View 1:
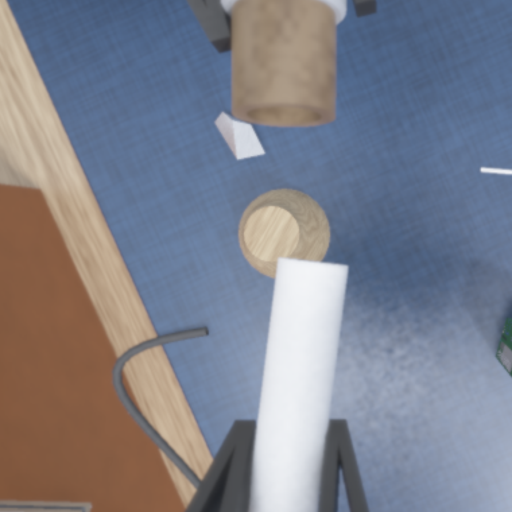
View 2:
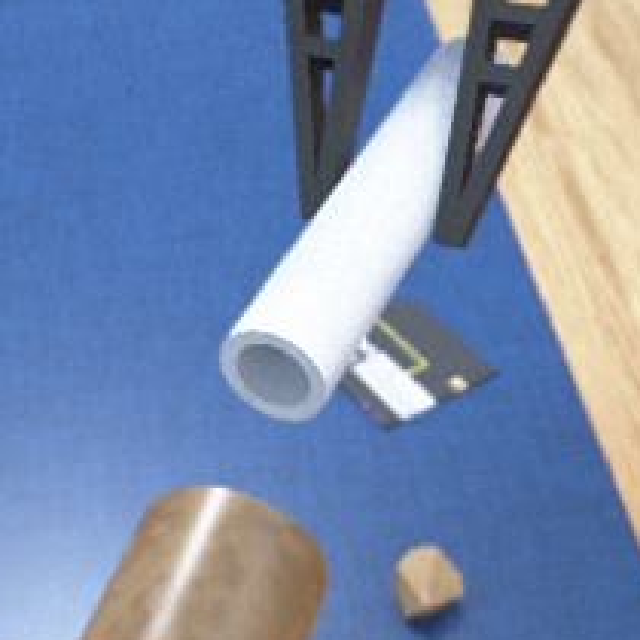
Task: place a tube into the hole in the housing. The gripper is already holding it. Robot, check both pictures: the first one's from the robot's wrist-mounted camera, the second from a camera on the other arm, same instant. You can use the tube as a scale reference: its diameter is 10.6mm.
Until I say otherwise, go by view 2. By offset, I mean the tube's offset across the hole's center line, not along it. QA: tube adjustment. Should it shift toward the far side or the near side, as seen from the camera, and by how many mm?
Near side, 3.5 mm
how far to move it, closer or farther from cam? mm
closer, 3.5 mm
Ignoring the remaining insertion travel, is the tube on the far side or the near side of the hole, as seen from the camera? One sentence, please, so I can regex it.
It is on the far side.
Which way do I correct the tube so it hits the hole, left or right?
right
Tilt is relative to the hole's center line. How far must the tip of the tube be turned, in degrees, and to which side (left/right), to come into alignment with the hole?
7 degrees, right
